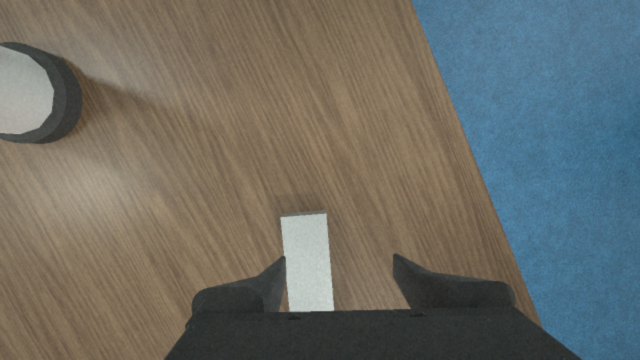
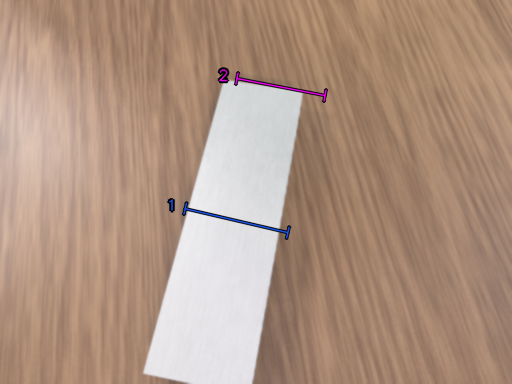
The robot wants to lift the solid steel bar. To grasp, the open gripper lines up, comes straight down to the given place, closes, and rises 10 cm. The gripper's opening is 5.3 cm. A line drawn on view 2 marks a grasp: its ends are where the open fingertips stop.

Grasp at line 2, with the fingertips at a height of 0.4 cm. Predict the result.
The fingers miss it, and close on air.
